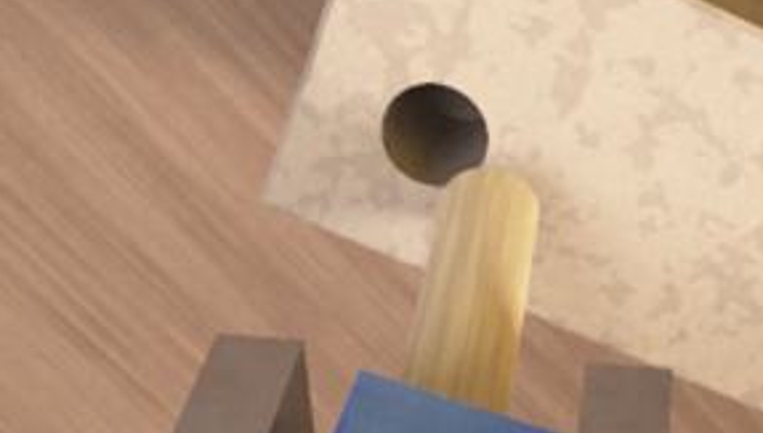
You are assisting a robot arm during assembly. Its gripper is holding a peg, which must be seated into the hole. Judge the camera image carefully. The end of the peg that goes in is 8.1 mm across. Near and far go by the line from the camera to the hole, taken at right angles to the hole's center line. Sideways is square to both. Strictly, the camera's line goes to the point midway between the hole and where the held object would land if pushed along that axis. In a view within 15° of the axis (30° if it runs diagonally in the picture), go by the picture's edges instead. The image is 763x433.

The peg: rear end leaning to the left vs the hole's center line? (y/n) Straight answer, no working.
No

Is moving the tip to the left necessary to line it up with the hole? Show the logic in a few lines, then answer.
Tip at (491, 199), hole at (434, 135)
Gap along the axis ≈ 3.2 mm
Pushed straight in, it lands at (496, 185)
Its miss has a component of 75.8 px to the right
Scale that way ≈ 12.03 px/mm
Offset = 75.8 / 12.03 = 6.3 mm
Final answer: Yes

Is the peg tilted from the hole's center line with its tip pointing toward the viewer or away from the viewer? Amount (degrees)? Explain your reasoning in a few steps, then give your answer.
Tip at (491, 199)
20 mm back along its center line: (459, 368)
If it were straight, that would be at (456, 303)
The difference has a component of 63.7 px away from the viewer
At about 12.15 px/mm, that's 63.7 / 12.15 = 5.2 mm
Its rear end leans asin(5.2 / 20) = 15° that way, so its tip points toward the viewer
Final answer: 15 degrees toward

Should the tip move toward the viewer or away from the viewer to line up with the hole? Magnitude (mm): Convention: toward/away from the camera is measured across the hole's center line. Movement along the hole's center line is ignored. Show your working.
Tip at (491, 199), hole at (434, 135)
Gap along the axis ≈ 3.2 mm
Pushed straight in, it lands at (496, 185)
Its miss has a component of 20.9 px away from the viewer
Scale that way ≈ 11.05 px/mm
Offset = 20.9 / 11.05 = 1.9 mm
Final answer: 1.9 mm toward

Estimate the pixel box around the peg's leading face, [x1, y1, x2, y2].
[456, 170, 526, 226]

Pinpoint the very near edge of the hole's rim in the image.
(453, 87)

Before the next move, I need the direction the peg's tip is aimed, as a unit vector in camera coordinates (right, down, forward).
[0.05, -0.72, 0.69]

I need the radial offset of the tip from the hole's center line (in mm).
6.6
